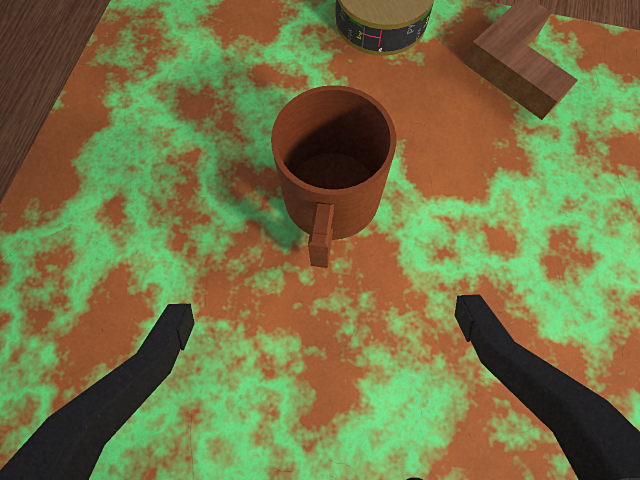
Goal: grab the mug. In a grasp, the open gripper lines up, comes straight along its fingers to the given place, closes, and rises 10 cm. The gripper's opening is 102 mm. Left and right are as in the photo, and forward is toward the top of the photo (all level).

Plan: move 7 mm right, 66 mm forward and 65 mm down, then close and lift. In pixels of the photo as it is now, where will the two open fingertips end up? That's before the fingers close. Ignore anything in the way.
(248, 216) and (423, 210)

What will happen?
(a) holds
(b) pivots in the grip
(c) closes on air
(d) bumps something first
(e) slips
c
